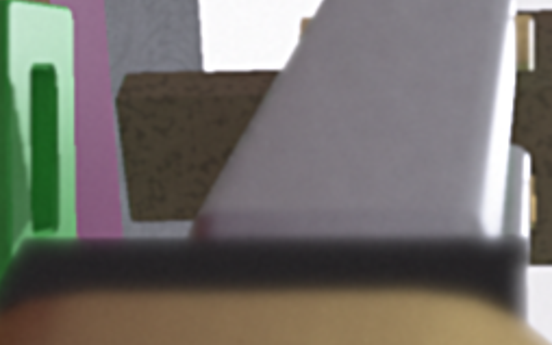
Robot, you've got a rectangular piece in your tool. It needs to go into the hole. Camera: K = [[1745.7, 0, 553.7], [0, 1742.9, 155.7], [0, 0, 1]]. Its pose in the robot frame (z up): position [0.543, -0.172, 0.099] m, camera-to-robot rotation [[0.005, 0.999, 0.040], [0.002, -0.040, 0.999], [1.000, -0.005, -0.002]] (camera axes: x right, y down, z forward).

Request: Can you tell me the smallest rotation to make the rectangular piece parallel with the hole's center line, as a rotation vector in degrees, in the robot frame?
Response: [3, 1, 0]

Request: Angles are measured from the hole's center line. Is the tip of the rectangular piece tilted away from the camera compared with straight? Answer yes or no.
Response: no

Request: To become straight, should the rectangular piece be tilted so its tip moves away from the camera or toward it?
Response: It should be tilted so its tip moves away from the camera.

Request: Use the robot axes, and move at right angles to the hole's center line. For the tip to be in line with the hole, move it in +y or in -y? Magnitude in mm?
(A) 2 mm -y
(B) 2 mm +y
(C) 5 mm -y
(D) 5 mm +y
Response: C

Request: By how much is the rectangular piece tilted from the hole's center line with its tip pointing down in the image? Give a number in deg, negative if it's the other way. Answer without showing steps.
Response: +2

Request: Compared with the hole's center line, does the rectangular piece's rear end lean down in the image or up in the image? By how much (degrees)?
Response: Up, 2 deg

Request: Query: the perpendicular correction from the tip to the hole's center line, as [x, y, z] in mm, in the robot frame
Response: [0.0, -5.1, 0.0]

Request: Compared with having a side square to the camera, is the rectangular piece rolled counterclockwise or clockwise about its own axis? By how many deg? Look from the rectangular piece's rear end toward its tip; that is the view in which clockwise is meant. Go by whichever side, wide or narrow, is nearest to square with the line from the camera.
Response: Counterclockwise, 26 deg

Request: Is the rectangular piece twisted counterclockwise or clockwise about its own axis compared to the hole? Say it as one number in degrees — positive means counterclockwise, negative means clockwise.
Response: +24

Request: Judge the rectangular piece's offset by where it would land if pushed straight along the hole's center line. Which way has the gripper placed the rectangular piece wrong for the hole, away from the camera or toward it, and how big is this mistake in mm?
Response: Away from the camera, 5 mm.

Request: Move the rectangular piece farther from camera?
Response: No

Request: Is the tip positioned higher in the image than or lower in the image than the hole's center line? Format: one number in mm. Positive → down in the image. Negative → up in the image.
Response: 0

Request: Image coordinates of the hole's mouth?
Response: (44, 150)

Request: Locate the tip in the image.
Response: (127, 148)

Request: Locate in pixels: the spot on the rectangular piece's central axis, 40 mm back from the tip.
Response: (482, 136)

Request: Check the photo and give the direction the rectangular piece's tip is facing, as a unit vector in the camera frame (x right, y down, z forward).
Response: [-1.00, 0.03, -0.06]

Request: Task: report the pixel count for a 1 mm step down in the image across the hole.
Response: 9.1

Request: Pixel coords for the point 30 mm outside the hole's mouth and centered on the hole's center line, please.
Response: (318, 148)

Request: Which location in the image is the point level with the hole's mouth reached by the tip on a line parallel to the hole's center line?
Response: (58, 148)

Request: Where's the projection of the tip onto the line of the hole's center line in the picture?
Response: (115, 149)
